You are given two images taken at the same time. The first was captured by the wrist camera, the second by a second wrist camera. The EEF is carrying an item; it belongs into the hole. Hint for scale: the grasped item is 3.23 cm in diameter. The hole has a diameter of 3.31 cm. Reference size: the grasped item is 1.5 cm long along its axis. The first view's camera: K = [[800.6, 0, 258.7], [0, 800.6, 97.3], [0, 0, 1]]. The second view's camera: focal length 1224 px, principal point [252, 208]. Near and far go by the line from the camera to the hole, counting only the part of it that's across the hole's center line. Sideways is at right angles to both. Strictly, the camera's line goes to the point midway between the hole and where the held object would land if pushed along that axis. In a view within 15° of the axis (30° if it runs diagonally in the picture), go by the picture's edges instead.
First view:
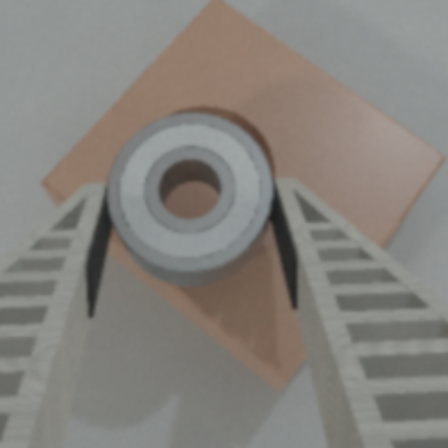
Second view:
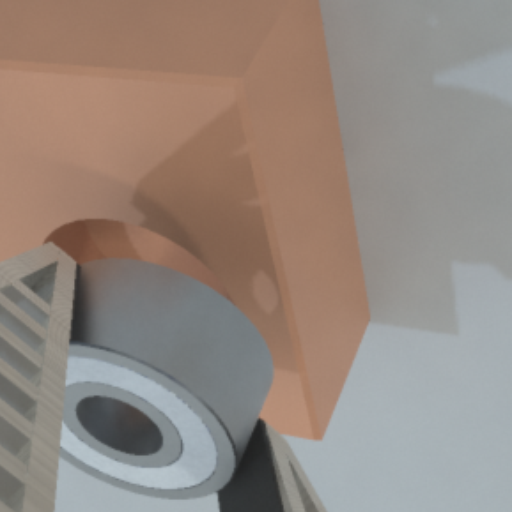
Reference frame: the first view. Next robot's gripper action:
Move the item 3 mm to the right and 12 mm further from the camera. Then guide it straight in.
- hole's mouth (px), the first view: [203, 171]
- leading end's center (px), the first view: [193, 209]
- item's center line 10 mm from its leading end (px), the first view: [191, 195]
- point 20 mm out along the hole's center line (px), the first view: [203, 141]
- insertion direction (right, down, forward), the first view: [-0.05, 0.40, 0.91]
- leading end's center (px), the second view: [162, 341]
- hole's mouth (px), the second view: [137, 300]
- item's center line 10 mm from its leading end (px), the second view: [133, 398]
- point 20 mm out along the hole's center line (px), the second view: [78, 402]
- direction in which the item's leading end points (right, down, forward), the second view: [0.33, -0.68, 0.66]
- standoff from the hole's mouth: 12 mm
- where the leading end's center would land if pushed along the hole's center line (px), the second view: [194, 281]
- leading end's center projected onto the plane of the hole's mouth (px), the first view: [194, 223]
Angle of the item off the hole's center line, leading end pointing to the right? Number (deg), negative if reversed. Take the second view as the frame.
-1.5
